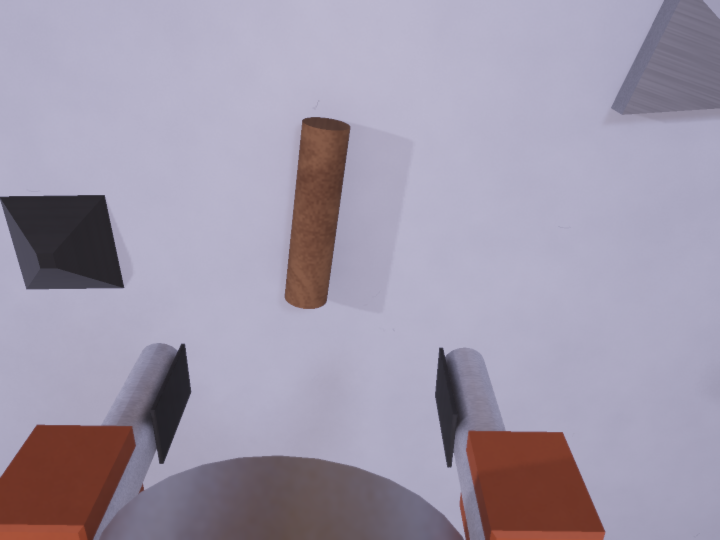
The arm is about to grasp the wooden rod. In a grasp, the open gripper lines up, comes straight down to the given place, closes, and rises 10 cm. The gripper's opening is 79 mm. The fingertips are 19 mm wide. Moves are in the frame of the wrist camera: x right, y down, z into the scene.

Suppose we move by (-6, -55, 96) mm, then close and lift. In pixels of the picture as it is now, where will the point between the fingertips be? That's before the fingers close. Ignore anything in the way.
(315, 220)

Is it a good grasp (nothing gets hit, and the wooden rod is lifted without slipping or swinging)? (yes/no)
no

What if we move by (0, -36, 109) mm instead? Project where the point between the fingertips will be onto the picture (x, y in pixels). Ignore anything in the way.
(329, 261)

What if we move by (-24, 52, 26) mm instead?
(250, 503)

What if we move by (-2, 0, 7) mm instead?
(308, 366)

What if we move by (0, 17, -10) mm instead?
(310, 432)
